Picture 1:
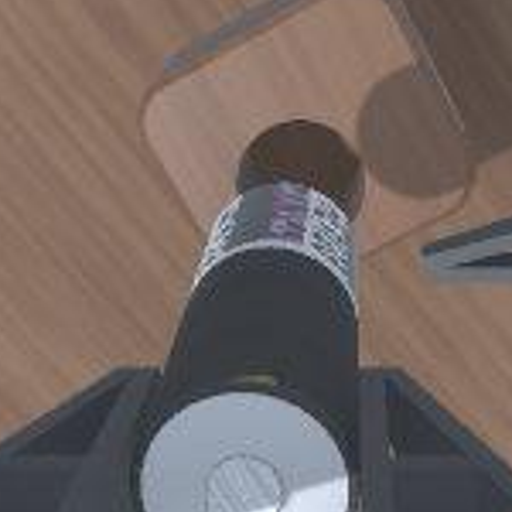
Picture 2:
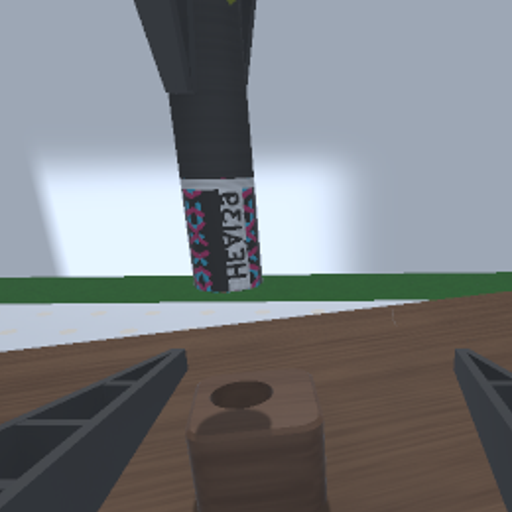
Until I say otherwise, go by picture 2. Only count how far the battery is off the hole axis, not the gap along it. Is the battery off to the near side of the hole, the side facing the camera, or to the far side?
far
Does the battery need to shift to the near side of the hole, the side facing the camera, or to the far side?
near
